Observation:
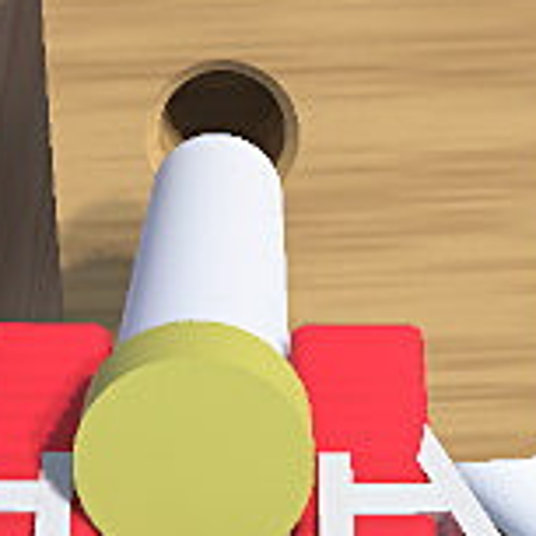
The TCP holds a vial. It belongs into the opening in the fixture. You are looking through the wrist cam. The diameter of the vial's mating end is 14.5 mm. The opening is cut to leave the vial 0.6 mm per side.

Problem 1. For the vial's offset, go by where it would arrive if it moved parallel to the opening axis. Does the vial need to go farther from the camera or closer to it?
Closer to the camera, by 2 mm.
